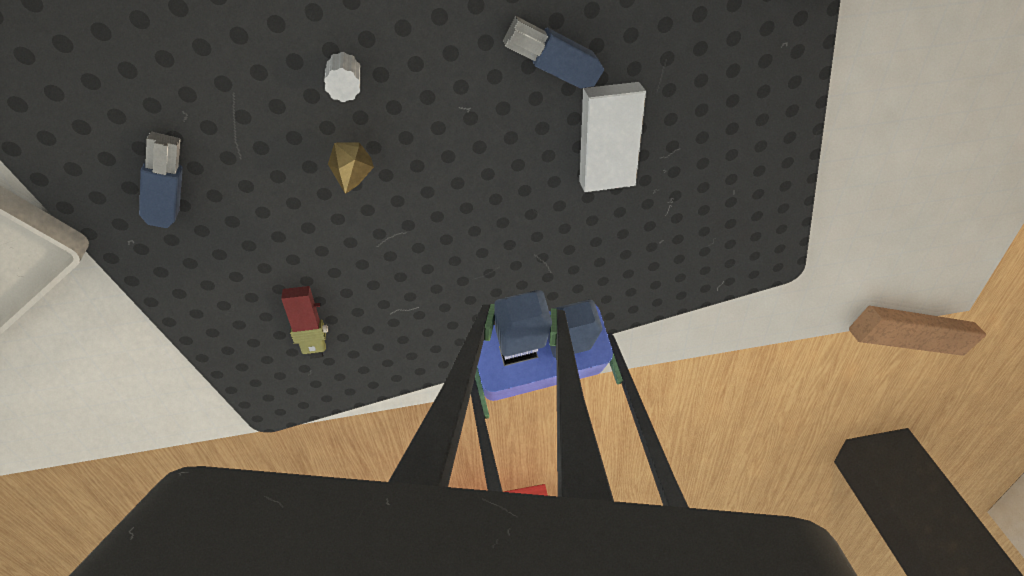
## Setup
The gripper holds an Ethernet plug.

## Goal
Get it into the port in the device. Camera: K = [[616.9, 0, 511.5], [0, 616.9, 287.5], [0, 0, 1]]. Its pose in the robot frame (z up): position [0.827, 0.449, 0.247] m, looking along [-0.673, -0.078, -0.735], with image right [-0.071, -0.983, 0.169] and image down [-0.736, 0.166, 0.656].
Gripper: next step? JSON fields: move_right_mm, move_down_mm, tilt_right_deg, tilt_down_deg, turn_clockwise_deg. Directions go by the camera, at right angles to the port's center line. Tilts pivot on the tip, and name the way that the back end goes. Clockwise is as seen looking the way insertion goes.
{"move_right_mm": 0.1, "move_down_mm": -0.1, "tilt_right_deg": 0, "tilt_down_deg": 0, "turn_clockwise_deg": 0}

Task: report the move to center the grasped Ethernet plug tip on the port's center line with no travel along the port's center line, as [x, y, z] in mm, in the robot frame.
[0.0, -0.1, 0.0]

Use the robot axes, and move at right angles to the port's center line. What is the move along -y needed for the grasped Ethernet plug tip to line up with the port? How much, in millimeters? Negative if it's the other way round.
0.1

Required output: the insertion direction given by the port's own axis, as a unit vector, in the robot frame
[-0.88, 0.00, -0.48]

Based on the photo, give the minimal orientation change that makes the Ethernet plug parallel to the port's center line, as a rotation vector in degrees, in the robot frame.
[0, 0, 0]

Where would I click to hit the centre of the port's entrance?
(518, 351)

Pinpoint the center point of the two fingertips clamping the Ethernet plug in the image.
(523, 312)

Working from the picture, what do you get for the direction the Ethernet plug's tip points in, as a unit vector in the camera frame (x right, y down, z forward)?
[-0.02, 0.33, 0.94]

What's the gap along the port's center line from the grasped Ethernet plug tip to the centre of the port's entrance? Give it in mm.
Can't tell exactly when looking along the axis: probably 0 to 15 mm. A side view would help.

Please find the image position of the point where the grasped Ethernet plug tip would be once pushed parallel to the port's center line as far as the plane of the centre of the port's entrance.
(518, 351)
